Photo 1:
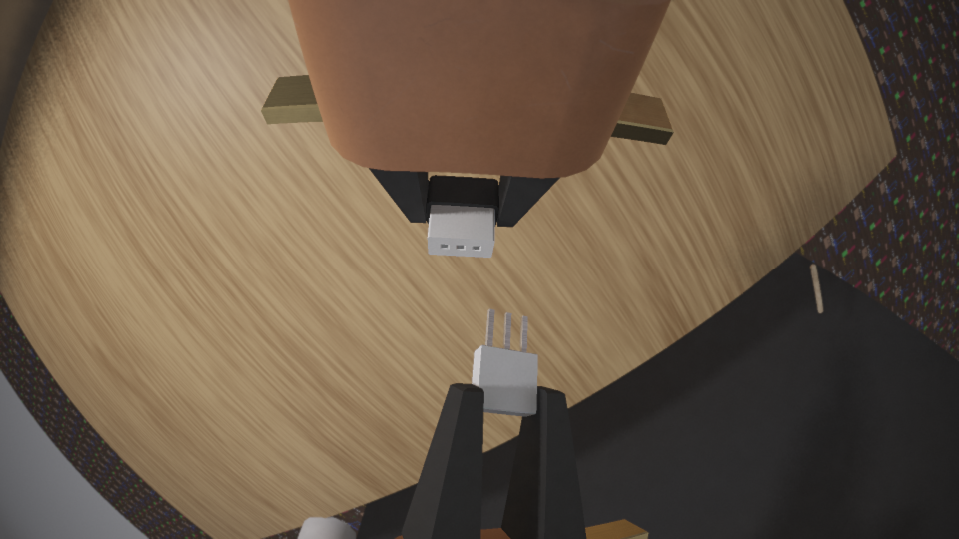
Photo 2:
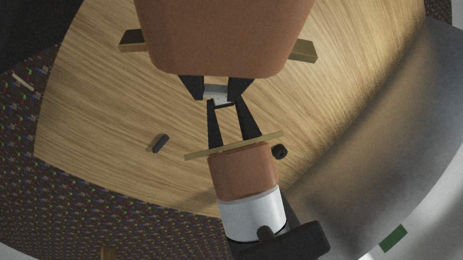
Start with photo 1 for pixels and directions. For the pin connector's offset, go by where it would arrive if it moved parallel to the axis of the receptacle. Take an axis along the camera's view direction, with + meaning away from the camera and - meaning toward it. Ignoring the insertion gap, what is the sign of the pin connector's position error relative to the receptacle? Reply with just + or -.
-
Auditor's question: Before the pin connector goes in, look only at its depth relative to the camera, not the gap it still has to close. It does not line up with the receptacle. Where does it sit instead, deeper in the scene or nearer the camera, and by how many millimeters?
Nearer the camera, 3.5 mm
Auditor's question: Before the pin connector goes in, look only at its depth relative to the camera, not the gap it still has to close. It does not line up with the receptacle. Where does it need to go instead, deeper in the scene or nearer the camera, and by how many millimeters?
Deeper in the scene, 3.5 mm
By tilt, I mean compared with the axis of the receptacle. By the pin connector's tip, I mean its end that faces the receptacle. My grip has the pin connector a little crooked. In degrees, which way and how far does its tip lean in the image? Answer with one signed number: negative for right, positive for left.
-3°
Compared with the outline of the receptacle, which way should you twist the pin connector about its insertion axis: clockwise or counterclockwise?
Twist it counterclockwise.
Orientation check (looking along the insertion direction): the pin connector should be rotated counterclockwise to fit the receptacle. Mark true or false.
True
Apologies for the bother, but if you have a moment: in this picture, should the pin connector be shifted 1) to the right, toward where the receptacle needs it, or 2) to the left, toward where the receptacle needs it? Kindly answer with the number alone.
2
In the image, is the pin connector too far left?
No
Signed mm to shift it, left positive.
14.4 mm
